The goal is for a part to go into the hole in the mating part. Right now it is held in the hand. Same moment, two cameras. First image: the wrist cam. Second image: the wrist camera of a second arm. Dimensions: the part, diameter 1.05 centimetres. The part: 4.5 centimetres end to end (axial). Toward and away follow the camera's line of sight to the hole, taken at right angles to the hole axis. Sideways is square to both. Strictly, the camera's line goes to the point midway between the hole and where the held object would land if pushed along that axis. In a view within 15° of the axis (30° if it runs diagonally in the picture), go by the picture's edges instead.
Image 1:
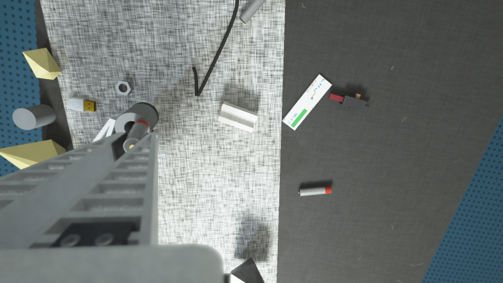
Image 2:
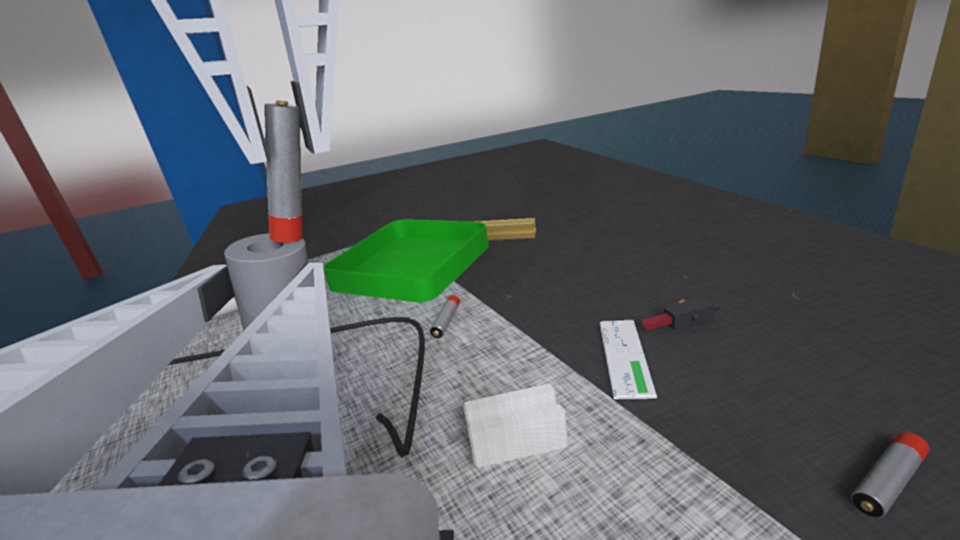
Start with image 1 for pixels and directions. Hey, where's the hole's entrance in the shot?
(132, 128)
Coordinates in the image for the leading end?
(141, 126)
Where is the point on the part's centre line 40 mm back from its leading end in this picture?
(133, 144)
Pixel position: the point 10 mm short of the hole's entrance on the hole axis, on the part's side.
(128, 132)
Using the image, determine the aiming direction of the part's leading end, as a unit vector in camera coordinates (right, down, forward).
[-0.29, -0.34, 0.90]
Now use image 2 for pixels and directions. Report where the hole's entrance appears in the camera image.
(265, 245)
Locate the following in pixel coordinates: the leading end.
(286, 238)
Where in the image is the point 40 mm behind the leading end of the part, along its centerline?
(282, 118)
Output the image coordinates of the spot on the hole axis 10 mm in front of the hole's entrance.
(259, 217)
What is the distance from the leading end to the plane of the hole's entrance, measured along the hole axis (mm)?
0.8 mm
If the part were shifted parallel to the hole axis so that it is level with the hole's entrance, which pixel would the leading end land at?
(286, 240)
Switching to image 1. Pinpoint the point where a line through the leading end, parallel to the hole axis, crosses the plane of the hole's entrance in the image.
(141, 125)
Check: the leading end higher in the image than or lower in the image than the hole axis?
Higher
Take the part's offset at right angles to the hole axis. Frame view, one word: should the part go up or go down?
down
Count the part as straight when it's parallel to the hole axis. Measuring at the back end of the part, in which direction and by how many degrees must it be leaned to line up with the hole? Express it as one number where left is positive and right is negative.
+8°
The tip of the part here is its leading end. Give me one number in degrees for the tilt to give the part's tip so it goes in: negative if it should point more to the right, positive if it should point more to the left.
-8°
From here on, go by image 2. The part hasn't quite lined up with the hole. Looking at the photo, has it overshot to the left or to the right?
It has overshot to the right.
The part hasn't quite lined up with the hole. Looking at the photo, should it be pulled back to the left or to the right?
It should be pulled back to the left.
